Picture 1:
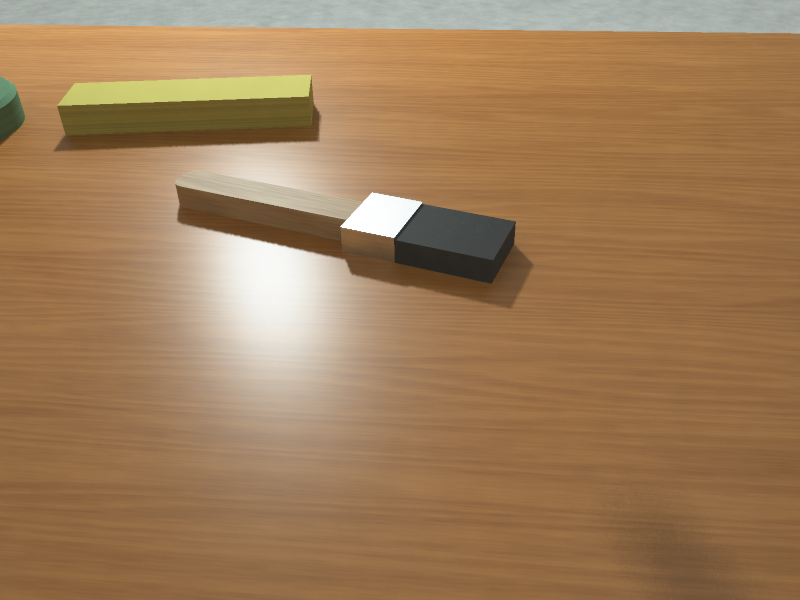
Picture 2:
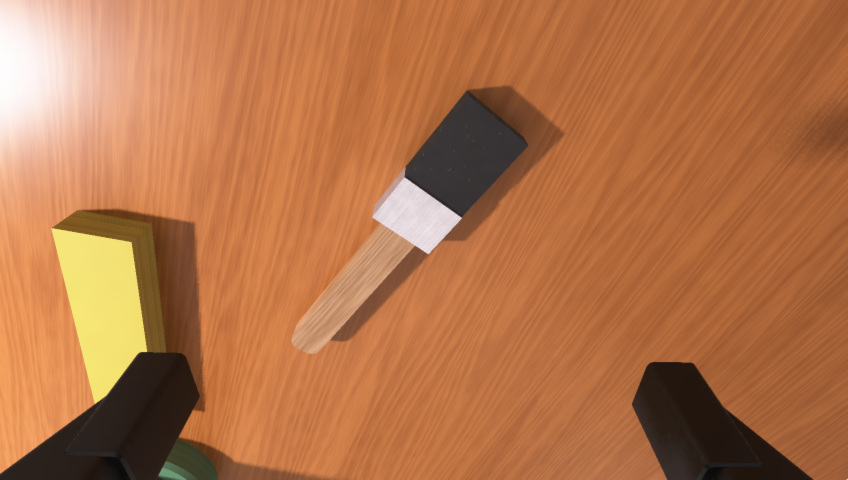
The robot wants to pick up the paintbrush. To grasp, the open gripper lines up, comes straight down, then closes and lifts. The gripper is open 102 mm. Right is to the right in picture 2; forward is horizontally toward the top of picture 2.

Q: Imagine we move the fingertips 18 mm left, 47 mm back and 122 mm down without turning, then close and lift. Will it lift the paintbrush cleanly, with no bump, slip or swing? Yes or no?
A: Yes

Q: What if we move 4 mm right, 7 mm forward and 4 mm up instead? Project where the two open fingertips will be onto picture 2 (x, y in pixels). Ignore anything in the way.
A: [193, 366] and [670, 375]

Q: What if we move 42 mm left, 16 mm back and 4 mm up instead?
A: [29, 435] and [455, 442]

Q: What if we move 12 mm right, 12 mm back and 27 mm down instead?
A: [286, 333] and [629, 339]

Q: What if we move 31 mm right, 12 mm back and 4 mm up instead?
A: [330, 426] and [761, 433]

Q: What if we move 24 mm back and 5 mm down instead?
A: [227, 424] and [607, 431]

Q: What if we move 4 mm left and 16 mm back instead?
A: [195, 421] and [605, 429]

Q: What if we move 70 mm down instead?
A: [280, 225] and [559, 231]

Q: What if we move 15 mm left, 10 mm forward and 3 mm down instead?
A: [122, 336] and [579, 345]
